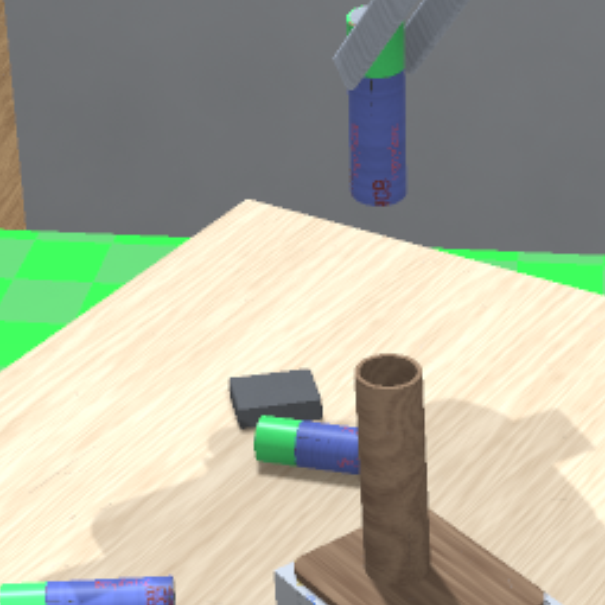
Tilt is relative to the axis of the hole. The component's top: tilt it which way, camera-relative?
Away from the camera.
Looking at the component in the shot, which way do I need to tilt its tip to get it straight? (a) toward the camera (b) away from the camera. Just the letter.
a
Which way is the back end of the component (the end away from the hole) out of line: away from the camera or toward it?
Toward it
